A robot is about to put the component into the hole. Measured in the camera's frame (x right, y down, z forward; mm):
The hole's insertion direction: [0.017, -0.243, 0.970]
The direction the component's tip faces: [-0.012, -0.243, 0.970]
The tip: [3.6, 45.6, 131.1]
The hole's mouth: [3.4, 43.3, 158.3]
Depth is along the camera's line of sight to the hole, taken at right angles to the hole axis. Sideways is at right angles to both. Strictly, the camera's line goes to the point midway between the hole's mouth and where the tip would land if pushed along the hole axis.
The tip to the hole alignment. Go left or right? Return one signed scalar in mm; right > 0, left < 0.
-0.7
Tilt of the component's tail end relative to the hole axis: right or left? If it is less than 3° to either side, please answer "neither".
neither
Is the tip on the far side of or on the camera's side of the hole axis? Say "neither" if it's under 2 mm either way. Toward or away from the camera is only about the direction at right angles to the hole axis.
Camera's side
